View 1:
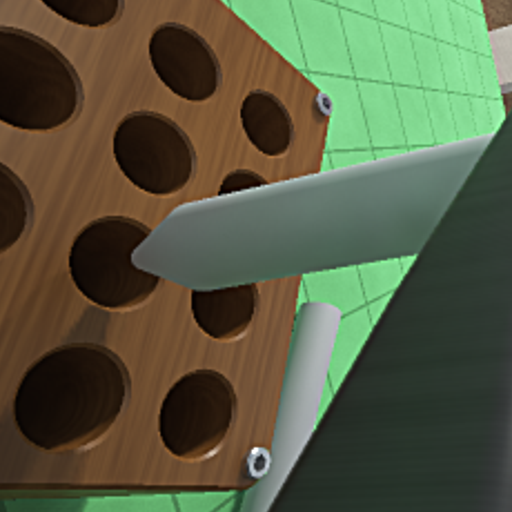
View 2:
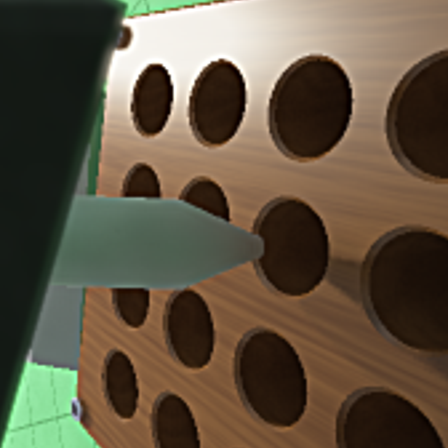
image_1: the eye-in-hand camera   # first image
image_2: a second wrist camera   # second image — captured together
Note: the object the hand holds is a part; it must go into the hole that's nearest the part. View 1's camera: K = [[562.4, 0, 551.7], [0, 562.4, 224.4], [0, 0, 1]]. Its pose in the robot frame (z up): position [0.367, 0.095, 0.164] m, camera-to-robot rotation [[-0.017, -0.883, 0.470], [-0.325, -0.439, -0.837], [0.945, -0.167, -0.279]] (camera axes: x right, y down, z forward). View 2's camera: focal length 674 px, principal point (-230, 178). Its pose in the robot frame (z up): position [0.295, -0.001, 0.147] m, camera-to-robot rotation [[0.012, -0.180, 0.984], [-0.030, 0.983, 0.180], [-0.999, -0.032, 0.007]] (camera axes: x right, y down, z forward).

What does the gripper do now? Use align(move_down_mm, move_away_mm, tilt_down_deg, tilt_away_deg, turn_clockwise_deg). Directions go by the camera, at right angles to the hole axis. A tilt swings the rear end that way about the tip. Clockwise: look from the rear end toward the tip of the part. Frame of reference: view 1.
align(0.2, 0.0, 0, 0, 0)
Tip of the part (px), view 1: (142, 258)
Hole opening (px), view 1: (121, 263)
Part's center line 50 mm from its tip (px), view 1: (372, 212)
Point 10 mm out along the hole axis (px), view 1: (161, 255)
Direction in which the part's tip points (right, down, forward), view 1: [-0.95, 0.17, 0.28]
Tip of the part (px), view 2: (256, 246)
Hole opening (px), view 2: (286, 247)
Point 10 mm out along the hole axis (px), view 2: (229, 245)
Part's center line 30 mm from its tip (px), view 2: (86, 241)
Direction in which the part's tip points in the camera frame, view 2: [1.00, 0.03, -0.01]
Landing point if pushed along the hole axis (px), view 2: (285, 247)
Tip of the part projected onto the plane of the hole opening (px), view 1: (121, 262)
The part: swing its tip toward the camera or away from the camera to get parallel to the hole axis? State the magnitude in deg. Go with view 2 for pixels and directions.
0°
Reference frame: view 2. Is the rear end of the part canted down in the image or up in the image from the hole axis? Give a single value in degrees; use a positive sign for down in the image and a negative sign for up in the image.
0
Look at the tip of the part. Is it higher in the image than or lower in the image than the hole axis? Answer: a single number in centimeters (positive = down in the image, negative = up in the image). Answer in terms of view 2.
0.00
